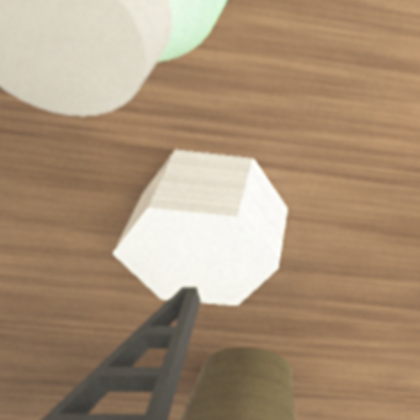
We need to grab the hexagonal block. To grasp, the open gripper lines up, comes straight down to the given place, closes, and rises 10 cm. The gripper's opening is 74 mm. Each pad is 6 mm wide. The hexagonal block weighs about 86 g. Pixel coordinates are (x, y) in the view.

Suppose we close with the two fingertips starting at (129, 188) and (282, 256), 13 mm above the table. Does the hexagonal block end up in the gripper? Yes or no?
Yes
